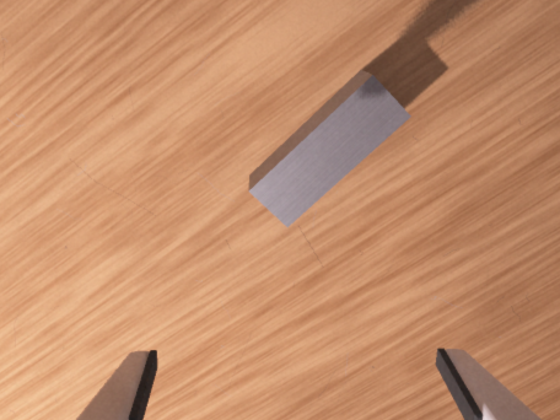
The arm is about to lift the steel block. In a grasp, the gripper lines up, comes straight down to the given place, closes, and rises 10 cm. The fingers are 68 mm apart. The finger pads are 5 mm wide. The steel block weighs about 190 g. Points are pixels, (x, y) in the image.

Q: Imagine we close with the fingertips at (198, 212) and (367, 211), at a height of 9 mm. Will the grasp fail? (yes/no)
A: yes
